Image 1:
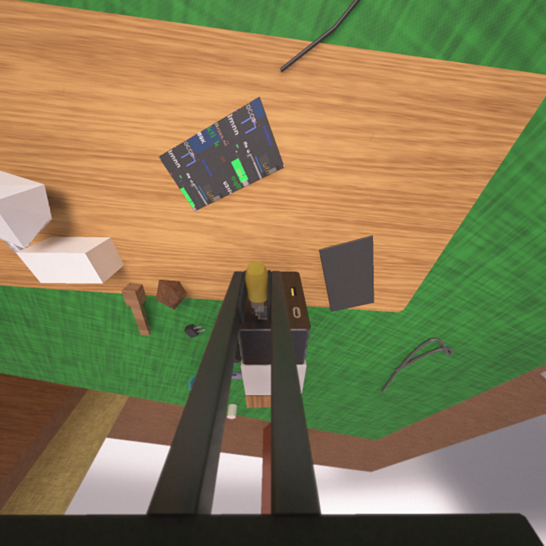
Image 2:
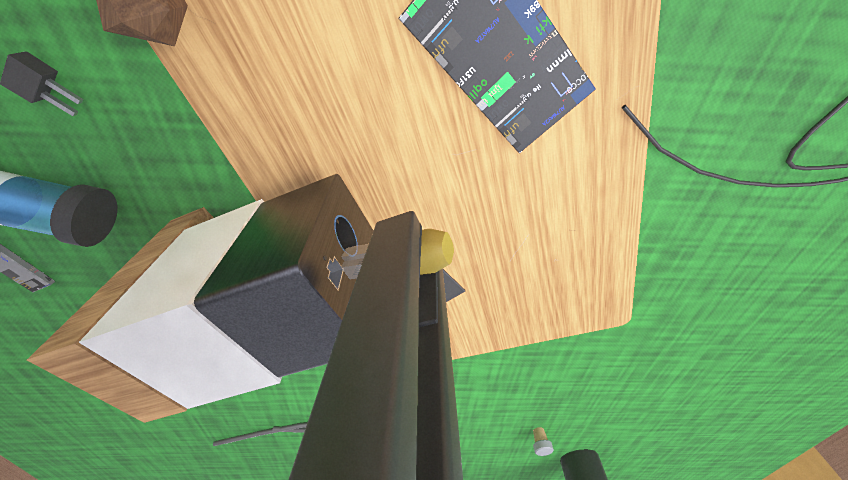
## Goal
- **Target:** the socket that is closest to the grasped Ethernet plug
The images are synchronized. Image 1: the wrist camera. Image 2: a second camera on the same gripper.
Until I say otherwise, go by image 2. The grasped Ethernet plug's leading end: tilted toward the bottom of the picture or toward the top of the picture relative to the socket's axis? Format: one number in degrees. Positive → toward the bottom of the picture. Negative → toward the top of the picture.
-8

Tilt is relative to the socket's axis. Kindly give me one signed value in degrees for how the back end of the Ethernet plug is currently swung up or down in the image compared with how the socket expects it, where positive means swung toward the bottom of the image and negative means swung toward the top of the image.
+8°
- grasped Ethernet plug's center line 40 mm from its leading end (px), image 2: (445, 248)

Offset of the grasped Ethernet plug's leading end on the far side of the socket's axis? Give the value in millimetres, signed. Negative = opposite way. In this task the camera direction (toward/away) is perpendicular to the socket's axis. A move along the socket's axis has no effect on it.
-2

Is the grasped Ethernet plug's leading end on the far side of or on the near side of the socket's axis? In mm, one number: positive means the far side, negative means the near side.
-2
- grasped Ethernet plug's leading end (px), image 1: (259, 305)
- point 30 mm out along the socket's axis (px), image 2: (404, 250)
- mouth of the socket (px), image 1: (263, 312)
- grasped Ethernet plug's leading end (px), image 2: (350, 262)
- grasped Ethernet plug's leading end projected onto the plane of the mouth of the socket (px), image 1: (260, 312)
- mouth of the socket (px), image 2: (336, 273)
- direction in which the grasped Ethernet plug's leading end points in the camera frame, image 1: [0.01, 0.65, 0.76]
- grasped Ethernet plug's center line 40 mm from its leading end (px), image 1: (255, 269)

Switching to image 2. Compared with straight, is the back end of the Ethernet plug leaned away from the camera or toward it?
Toward the camera
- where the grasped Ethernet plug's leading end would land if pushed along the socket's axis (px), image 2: (332, 268)
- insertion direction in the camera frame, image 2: [-0.93, 0.31, 0.18]
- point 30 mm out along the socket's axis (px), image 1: (262, 281)
